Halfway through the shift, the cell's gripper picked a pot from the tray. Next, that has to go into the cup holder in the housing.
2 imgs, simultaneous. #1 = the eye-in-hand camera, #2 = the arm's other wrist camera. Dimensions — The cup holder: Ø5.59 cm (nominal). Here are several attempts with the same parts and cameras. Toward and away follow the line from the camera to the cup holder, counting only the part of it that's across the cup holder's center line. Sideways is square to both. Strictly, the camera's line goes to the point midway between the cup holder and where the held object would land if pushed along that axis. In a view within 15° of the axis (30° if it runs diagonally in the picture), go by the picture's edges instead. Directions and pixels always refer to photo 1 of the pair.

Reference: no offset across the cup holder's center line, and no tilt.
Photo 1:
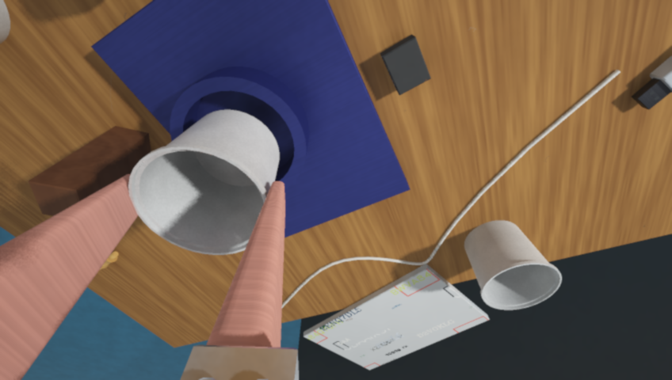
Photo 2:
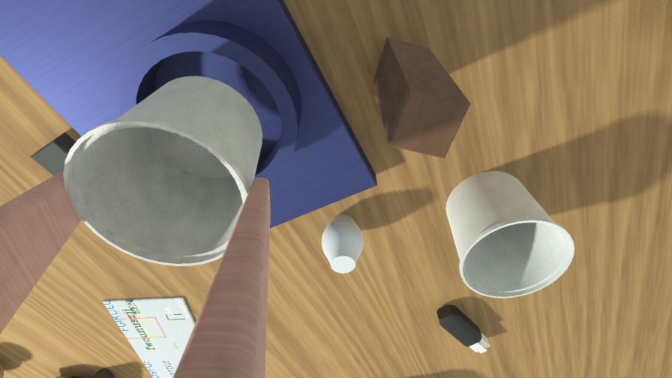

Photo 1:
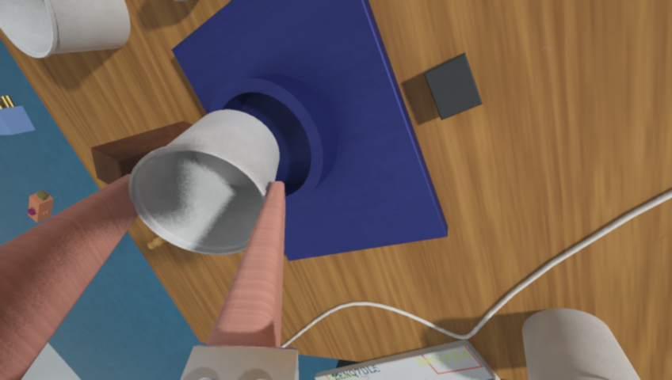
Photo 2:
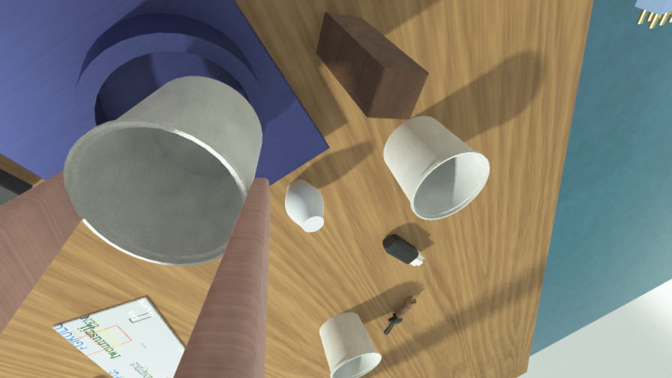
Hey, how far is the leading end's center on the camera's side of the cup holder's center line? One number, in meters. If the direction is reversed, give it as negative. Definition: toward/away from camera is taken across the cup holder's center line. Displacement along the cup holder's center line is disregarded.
-0.007
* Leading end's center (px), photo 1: (236, 151)
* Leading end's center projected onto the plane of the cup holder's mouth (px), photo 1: (247, 146)
